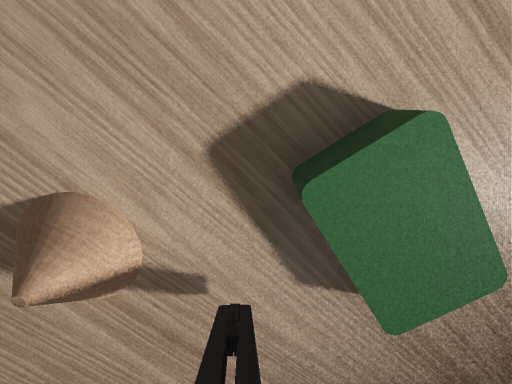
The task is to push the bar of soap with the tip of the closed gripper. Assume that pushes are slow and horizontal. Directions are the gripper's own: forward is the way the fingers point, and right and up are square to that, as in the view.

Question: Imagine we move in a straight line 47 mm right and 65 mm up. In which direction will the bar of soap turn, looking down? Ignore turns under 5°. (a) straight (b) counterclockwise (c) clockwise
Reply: c
